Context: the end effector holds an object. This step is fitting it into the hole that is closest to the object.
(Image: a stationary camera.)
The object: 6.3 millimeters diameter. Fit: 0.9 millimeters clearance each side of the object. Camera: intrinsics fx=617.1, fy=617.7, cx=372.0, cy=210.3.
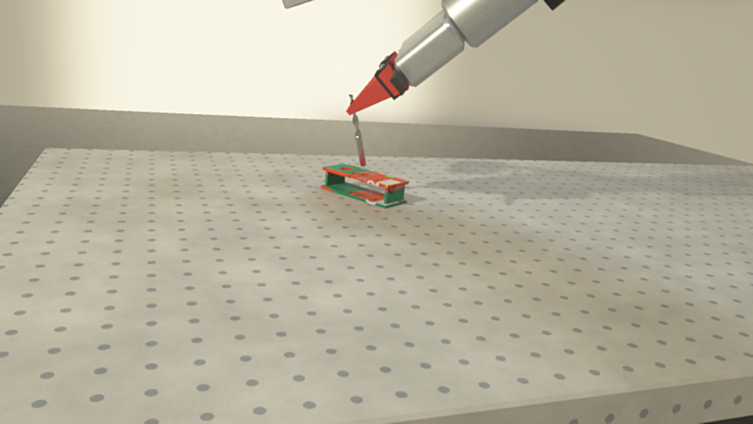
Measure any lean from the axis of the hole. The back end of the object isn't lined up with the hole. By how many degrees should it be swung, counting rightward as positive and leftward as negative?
+13°
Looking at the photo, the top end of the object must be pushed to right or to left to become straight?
right
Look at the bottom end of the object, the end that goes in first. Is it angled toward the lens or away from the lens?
away
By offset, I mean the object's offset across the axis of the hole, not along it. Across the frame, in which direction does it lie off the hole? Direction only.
left
